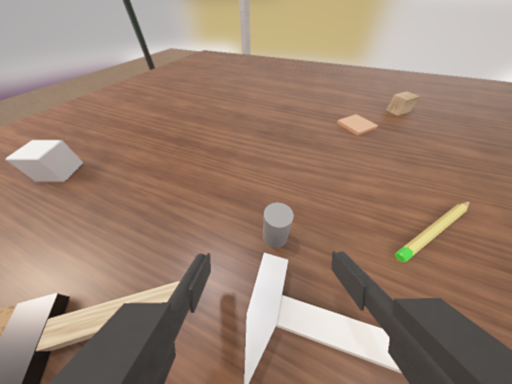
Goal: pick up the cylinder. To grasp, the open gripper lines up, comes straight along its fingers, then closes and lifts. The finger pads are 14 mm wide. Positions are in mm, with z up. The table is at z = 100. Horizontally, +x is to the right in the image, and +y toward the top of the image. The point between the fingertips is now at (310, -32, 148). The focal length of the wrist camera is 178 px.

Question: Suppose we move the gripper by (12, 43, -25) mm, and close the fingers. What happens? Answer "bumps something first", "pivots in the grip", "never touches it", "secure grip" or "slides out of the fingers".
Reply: secure grip

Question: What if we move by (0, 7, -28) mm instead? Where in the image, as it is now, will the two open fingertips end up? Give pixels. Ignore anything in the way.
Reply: (219, 265) and (318, 263)

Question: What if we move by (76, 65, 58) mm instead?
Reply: (323, 132) and (445, 130)

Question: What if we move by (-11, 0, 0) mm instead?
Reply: (194, 261) and (315, 260)

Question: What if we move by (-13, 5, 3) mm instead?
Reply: (192, 252) and (311, 250)

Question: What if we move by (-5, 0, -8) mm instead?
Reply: (205, 266) and (320, 264)

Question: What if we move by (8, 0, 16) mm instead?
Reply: (219, 252) and (353, 250)
